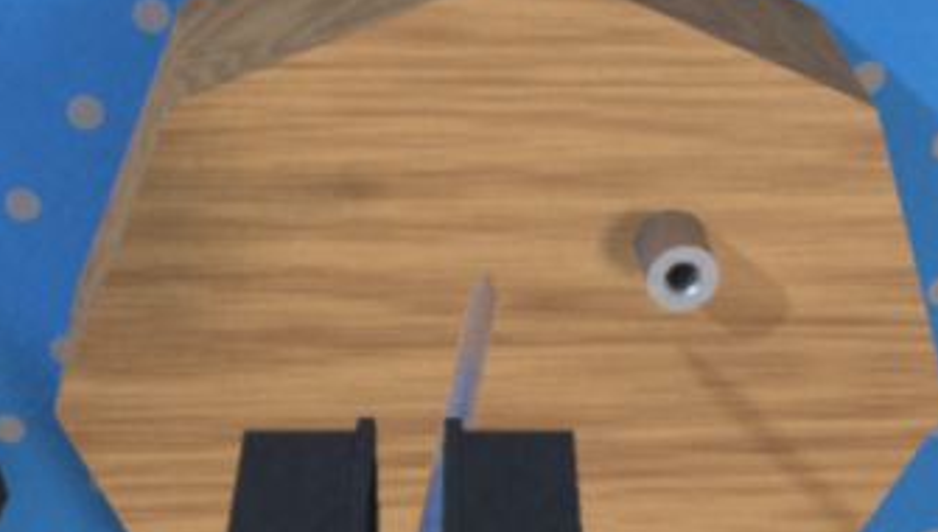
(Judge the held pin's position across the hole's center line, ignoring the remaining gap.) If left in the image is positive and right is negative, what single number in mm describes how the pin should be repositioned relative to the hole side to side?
-17.6 mm

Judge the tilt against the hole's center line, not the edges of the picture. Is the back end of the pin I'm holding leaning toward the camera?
No.

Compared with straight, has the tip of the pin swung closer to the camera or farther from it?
closer

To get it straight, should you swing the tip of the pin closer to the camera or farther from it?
farther

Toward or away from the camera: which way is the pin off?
Toward the camera

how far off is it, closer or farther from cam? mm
closer, 12.0 mm

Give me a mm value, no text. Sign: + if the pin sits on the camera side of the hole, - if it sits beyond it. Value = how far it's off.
12.0

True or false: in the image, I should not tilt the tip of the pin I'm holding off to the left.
False

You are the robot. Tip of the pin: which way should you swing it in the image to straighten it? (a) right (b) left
b
